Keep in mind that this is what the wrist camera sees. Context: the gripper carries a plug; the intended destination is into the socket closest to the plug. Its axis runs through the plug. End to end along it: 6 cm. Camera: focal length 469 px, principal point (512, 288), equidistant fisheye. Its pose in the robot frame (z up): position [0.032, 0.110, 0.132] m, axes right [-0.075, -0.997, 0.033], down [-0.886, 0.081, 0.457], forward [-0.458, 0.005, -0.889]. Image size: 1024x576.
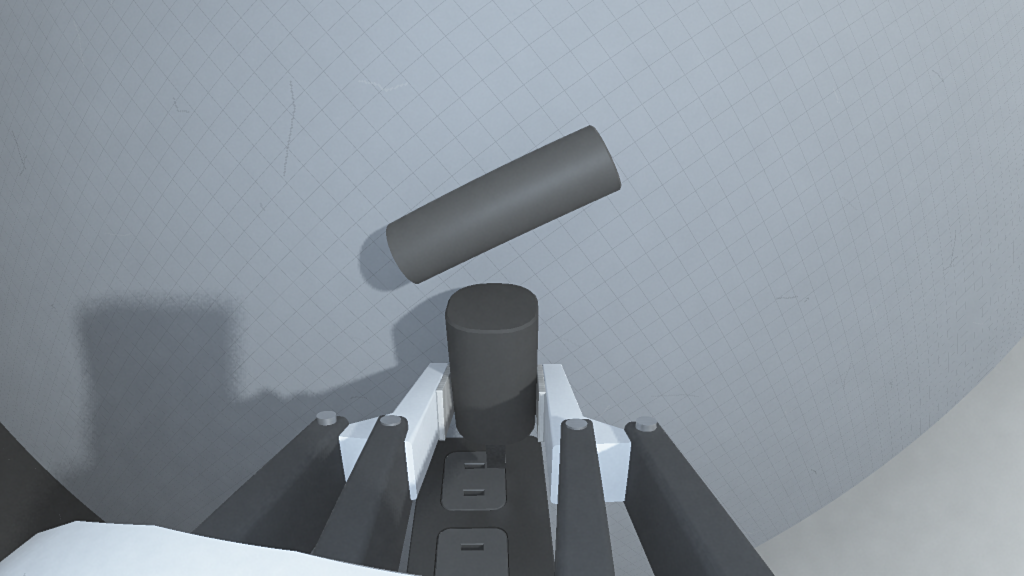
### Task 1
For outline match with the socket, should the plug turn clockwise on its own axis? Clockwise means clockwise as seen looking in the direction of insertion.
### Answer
No
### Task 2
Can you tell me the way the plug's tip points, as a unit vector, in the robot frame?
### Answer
[-1.00, 0.07, 0.00]
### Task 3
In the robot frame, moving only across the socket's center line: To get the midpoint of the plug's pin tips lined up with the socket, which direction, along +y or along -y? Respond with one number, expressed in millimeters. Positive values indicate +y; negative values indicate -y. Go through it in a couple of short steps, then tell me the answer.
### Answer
Move right ≈ -9.0 mm, along [-0.05, -1.00, -0.08]
Move to the far side ≈ -2.7 mm, along [0.00, 0.08, -1.00]
y: -9.0 × -1.0 + -2.7 × 0.08 = 8.8 mm
=> 8.8
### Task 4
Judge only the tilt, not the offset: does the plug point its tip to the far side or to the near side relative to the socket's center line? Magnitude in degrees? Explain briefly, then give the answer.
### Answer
If it were straight, the plug would be seen about 43° from end-on
It's seen about 43° from end-on
Its back end leans 43 - 43 = 0°
=> 0°
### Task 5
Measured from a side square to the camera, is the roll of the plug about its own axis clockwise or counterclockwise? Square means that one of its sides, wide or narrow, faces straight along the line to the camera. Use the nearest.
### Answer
Clockwise
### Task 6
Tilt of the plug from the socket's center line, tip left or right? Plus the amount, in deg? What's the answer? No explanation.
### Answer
1° left
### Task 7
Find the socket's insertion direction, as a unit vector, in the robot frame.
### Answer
[-1.00, 0.05, 0.00]
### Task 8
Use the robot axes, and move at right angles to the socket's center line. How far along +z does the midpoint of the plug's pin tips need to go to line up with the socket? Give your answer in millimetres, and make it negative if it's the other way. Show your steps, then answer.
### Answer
Move right ≈ -9.0 mm, along [-0.05, -1.00, -0.08]
Move to the far side ≈ -2.7 mm, along [0.00, 0.08, -1.00]
z: -9.0 × -0.08 + -2.7 × -1.0 = 3.4 mm
=> 3.4
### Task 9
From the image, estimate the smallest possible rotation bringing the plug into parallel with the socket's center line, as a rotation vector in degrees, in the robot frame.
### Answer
[0, 0, 1]
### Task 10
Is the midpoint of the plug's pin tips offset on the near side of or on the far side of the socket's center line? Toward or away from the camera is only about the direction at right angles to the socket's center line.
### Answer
Far side
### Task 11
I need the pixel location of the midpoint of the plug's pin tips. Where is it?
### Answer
(497, 453)
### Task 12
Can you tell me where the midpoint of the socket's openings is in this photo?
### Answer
(474, 478)
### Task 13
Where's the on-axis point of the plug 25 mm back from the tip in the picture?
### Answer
(495, 400)
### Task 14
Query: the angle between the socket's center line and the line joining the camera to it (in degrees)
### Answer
40
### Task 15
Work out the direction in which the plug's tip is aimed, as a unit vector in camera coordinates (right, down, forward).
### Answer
[0.01, 0.89, 0.46]
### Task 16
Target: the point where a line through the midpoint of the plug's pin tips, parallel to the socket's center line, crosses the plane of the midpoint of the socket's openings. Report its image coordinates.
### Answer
(498, 471)
